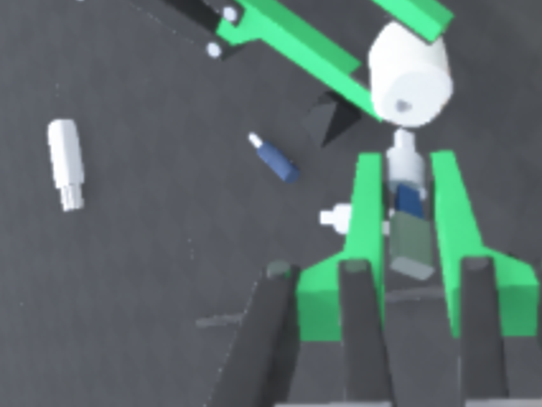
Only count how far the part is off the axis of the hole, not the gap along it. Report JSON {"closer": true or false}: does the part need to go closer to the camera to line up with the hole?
{"closer": true}
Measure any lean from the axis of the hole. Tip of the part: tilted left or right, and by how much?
Right by 2°
